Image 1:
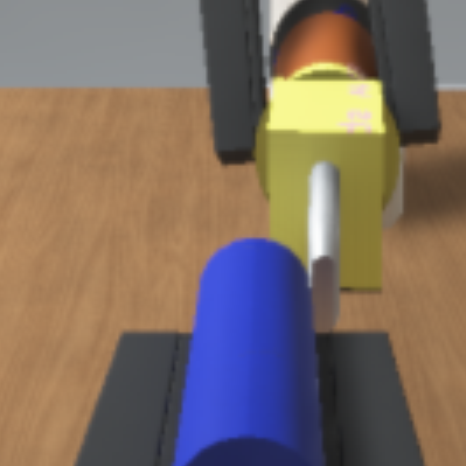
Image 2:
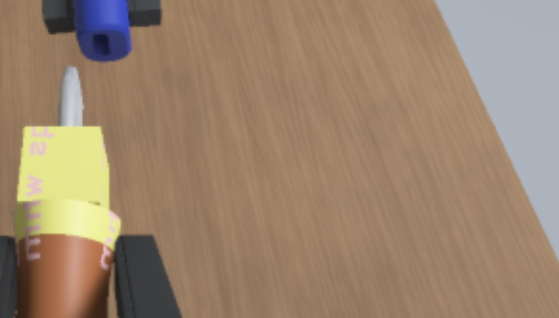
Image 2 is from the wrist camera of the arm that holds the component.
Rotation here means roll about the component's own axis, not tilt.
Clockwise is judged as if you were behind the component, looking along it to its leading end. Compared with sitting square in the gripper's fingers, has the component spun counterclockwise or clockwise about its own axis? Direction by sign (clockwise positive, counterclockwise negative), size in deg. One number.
-6
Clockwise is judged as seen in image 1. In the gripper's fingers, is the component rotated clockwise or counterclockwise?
Clockwise
